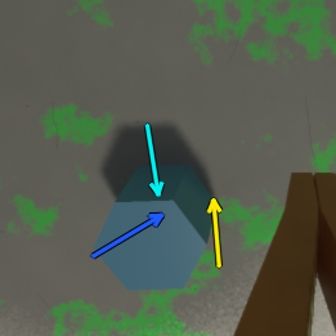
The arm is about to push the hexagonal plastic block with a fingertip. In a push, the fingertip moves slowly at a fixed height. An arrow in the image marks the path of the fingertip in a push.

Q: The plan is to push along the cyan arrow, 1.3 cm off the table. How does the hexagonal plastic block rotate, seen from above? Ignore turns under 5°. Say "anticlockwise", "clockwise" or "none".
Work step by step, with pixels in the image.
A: The push goes from (147, 125) to (158, 194).
In the image, it goes mostly down.
The center of mass is at (159, 224). Projected to the push's height, it's at (162, 217).
The push's line passes through the center of mass.
Pushing down, through the center of mass, slides it with almost no turn.
Answer: none
